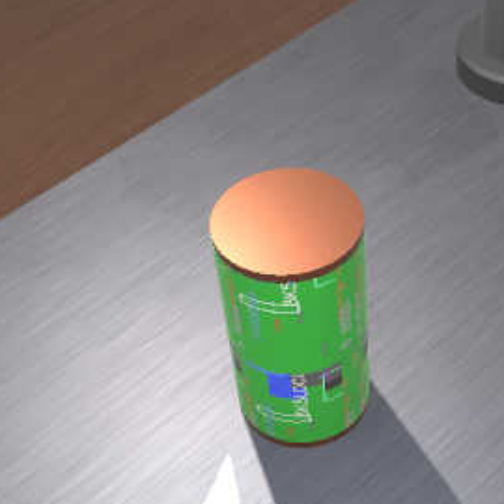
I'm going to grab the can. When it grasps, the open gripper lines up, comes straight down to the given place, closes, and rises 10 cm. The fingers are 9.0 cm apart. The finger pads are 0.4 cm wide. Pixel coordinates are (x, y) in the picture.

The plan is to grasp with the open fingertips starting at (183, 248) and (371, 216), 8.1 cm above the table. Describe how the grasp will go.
It slips out as the fingers close.
